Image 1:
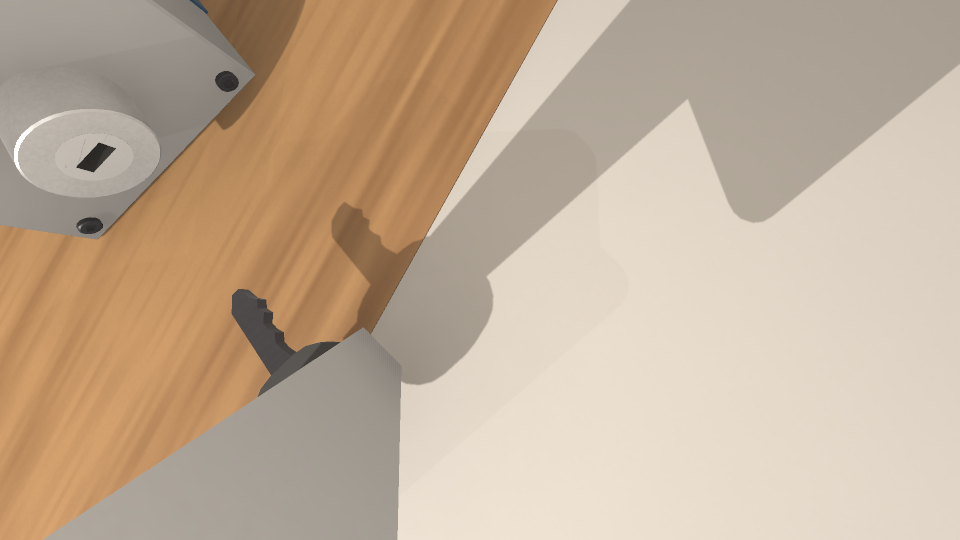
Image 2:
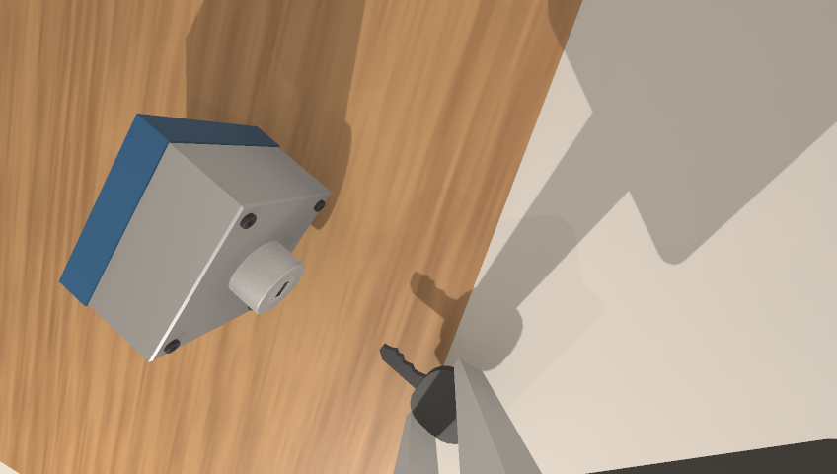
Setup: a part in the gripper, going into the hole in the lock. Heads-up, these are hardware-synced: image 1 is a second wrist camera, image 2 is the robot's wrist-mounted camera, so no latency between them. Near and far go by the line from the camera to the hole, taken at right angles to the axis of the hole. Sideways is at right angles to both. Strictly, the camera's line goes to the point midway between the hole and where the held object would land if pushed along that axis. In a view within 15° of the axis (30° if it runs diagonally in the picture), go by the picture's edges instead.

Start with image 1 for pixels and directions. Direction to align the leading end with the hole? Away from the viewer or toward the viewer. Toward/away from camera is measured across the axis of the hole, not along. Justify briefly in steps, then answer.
Image 1: leading end at [240, 292], hole at [96, 157]
Image 2: leading end at [382, 346], hole at [282, 289]
Let g be the gap along the axis, d the offset away from image 1's camera, and s the offset to the right in image 1
s ≈ 8.6 mm
In image 1 it looks 31.0 mm out along the axis: 0.68 g + 0.73 d - 0.04 s = 31.0
In image 2 it looks 40.3 mm out along the axis: 0.97 g + 0.25 d + 0.01 s = 40.3
Solving: g = 40.0 mm, d = 5.7 mm
=> Toward
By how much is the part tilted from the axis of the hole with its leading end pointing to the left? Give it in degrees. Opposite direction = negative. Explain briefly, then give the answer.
Leading end at [240, 292]
20 mm back along its center line: [291, 369]
If it were straight, that would be at [291, 369]
The difference has a component of 0.4 px to the left
At about 5.82 px/mm, that's 0.4 / 5.82 = 0.1 mm
Its rear end leans asin(0.1 / 20) = 0° that way
=> 0
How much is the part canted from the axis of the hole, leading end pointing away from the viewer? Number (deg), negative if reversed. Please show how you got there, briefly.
Leading end at [240, 292]
20 mm back along its center line: [291, 369]
If it were straight, that would be at [291, 369]
The difference has a component of 0.4 px toward the viewer
At about 1.62 px/mm, that's 0.4 / 1.62 = 0.2 mm
Its rear end leans asin(0.2 / 20) = 1° that way, so its leading end points away from the viewer
=> 1
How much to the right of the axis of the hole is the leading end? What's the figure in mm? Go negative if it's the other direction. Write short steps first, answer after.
Leading end at [240, 292], hole at [96, 157]
Gap along the axis ≈ 40.2 mm
Pushed straight in, it lands at [152, 161]
Its miss has a component of 47.4 px to the right
Scale that way ≈ 5.53 px/mm
Offset = 47.4 / 5.53 = 8.6 mm
=> 8.6
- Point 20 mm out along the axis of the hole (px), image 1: [138, 225]
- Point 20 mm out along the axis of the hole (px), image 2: [323, 326]
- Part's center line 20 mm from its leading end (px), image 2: [424, 383]
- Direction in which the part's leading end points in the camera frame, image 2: [-0.76, -0.63, 0.12]
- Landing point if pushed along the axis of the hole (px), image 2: [301, 275]
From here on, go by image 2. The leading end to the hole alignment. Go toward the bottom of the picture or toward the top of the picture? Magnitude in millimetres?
8.2 mm down
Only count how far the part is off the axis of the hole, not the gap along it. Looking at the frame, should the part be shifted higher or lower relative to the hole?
Lower
